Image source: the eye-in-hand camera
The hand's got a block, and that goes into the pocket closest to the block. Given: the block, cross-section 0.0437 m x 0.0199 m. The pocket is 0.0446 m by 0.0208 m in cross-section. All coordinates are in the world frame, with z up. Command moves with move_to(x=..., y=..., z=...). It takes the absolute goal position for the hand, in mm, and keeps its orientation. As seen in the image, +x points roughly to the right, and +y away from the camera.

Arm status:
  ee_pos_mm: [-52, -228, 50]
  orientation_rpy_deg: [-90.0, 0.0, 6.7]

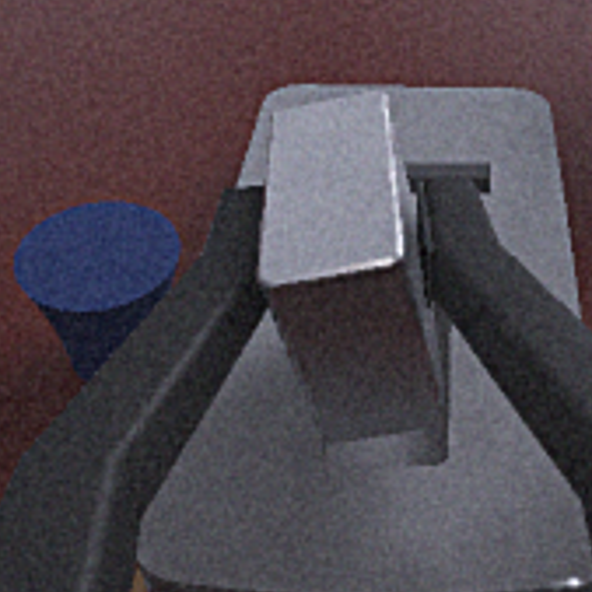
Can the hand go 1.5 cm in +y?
move_to(x=-52, y=-213, z=50)
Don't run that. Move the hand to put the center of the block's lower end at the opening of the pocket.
move_to(x=-50, y=-224, z=38)
